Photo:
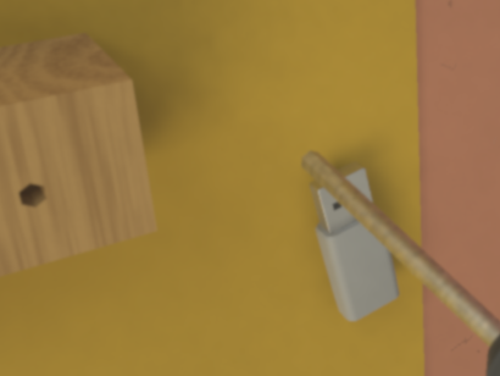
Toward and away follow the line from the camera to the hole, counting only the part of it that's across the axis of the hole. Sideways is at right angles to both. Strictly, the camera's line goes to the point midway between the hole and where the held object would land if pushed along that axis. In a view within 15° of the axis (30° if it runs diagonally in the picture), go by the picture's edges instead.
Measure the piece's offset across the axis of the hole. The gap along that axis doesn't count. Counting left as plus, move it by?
36.4 mm
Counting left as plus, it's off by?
-36.4 mm
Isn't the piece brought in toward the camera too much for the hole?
No
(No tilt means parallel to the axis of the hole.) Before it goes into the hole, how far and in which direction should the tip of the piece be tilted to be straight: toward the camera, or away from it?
14° away from the camera
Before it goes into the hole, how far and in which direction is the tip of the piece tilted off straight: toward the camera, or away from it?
14° toward the camera
